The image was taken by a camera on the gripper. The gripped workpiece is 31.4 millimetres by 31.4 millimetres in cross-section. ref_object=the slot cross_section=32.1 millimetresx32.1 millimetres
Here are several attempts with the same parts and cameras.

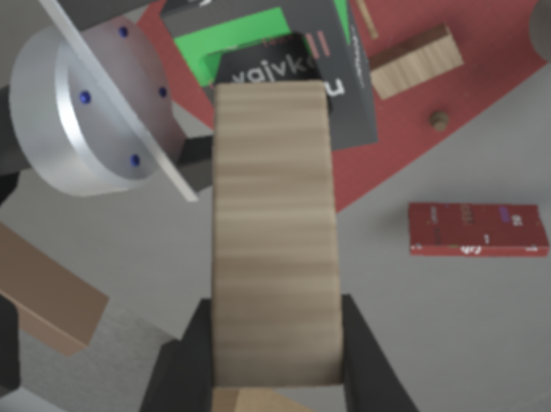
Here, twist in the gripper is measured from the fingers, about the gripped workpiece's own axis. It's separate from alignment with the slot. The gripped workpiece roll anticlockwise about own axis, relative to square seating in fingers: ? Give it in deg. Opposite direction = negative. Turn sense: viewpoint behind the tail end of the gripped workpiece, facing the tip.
0.0

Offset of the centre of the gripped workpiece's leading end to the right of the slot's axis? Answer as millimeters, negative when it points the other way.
2

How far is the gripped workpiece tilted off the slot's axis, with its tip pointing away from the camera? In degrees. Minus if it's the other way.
-19.0

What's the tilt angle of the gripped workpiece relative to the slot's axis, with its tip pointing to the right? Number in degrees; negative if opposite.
-7.6

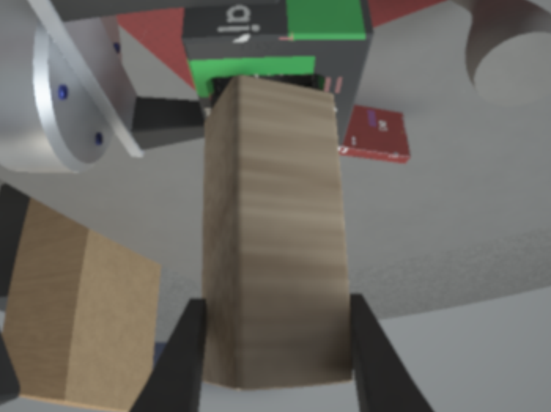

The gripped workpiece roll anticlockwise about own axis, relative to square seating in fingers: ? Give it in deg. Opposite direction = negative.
-23.9

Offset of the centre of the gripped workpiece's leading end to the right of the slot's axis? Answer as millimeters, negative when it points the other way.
0

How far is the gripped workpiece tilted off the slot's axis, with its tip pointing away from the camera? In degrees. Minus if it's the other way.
0.0

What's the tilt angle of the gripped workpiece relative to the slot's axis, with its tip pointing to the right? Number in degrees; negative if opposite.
0.0

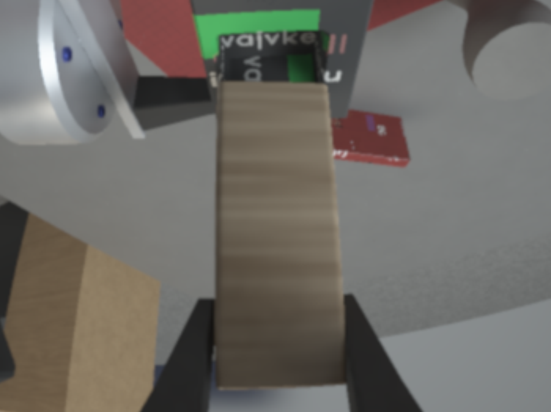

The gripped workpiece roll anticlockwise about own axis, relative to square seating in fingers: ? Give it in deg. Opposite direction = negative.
-6.1

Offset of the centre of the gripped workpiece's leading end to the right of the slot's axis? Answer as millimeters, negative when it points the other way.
-2

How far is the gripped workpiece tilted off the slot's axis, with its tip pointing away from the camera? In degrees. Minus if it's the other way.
-2.6

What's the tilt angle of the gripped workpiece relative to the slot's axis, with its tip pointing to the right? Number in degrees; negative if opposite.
1.2

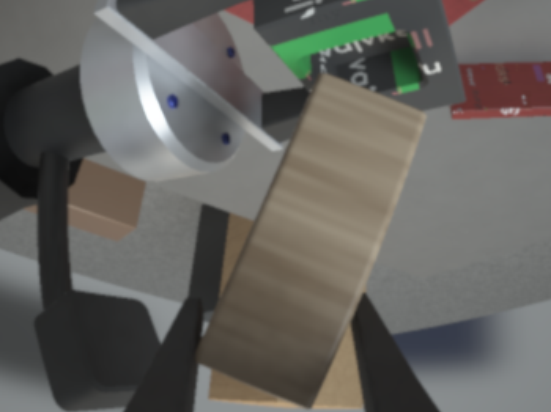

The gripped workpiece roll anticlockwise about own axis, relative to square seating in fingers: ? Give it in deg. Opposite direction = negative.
1.6

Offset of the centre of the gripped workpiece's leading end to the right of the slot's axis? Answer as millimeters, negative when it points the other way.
-2

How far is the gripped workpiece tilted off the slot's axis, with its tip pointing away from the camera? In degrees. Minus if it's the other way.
-0.8

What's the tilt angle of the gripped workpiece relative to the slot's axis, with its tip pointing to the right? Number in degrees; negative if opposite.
25.7

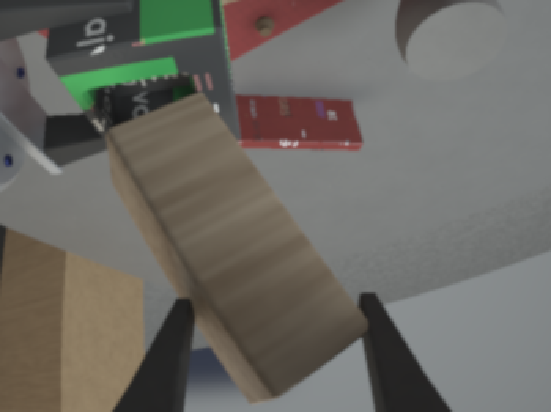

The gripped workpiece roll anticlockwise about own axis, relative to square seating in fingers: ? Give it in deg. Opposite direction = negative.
-16.7

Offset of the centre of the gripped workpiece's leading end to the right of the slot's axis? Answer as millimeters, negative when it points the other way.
2

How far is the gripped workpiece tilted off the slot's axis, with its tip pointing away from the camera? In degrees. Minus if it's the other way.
5.9

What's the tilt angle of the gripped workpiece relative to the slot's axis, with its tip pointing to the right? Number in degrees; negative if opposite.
-25.1

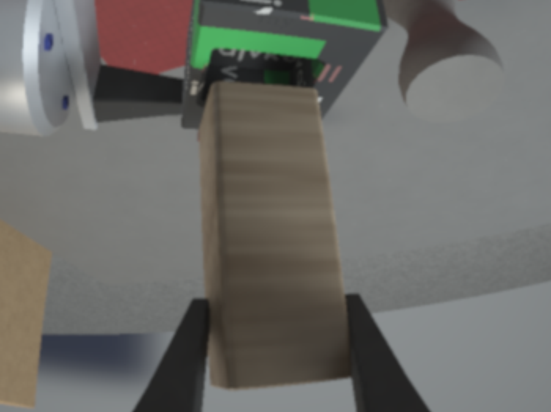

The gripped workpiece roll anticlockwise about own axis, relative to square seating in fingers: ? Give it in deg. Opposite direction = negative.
-16.0

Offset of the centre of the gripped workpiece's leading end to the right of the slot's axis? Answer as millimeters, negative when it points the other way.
-1

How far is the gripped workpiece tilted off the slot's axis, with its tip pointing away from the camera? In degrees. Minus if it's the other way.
1.7

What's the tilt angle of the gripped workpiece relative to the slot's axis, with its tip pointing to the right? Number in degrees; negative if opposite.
-3.2

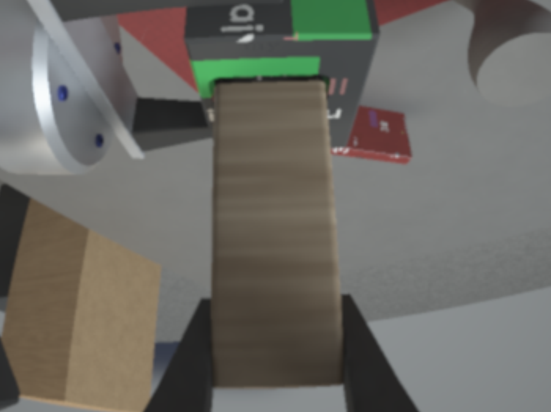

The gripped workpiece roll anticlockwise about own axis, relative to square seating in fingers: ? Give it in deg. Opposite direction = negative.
0.0

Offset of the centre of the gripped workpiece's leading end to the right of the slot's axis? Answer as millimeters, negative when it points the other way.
0

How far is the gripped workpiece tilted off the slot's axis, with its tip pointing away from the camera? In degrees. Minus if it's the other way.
0.0

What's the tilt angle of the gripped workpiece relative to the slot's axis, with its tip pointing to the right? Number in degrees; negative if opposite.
0.0

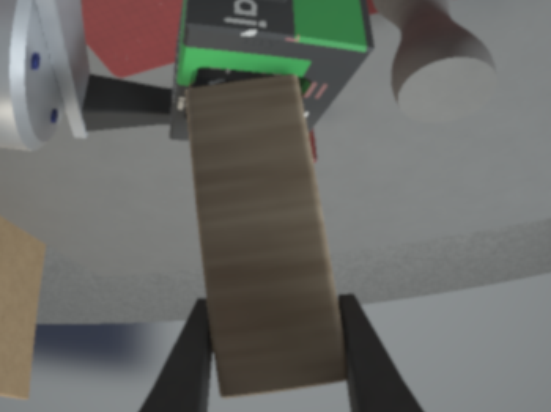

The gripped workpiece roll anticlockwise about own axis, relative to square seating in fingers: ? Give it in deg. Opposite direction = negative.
-0.1

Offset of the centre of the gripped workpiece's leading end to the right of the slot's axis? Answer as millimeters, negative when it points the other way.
0

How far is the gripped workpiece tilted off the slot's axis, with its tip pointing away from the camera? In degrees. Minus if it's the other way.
-1.8

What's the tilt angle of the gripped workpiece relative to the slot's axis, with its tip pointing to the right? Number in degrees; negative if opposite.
-7.0
